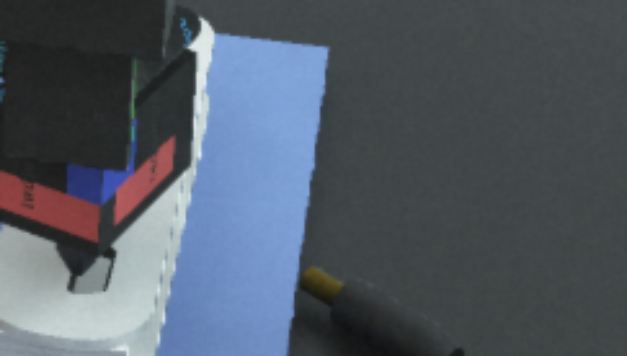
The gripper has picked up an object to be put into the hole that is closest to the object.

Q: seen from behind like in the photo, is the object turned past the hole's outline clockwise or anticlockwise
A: clockwise
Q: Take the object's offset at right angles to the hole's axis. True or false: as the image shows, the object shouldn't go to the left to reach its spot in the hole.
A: True
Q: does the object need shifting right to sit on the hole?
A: yes
